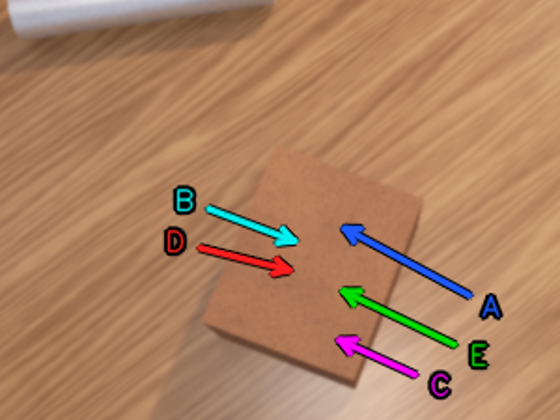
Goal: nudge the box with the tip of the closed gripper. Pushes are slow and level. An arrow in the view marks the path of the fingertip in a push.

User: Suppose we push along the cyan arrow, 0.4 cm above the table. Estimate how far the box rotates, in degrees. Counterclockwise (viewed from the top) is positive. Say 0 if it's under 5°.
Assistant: -17
